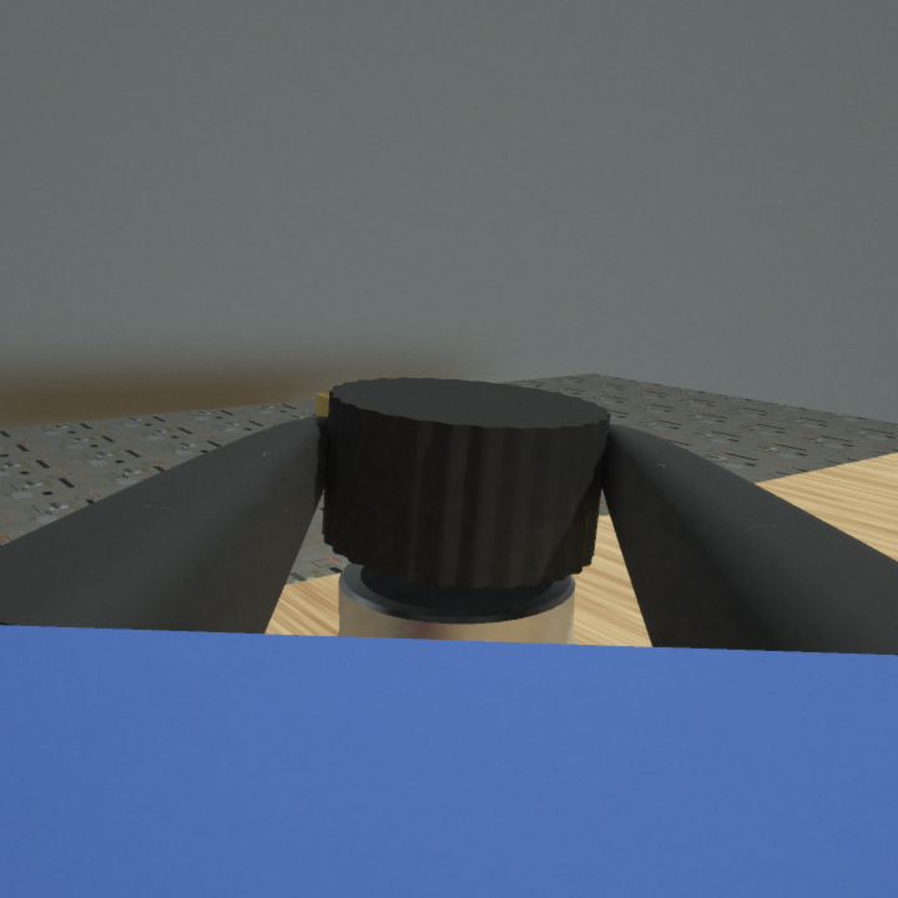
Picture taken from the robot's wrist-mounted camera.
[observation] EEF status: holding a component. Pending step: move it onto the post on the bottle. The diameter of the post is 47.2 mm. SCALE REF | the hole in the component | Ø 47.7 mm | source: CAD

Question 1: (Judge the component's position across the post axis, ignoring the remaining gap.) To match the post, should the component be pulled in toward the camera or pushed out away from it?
Pushed out
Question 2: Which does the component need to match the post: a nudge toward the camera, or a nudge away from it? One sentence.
It needs a nudge away from the camera.
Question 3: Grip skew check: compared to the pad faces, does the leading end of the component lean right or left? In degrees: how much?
left, 3.2 deg
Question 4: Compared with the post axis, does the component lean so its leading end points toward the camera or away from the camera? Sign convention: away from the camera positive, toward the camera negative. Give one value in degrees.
0.0
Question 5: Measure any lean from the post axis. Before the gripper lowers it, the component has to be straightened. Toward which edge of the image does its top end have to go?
Left
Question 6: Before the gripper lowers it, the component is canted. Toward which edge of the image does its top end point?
Right
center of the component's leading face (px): (458, 539)
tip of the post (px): (457, 573)
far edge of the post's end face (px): (457, 538)
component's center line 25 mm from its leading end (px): (468, 414)
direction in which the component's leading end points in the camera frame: [-0.08, 0.97, 0.21]
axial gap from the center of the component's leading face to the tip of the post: 7.7 mm
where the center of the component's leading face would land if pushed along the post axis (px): (457, 576)
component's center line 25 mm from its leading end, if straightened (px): (460, 414)
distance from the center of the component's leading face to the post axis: 1.6 mm
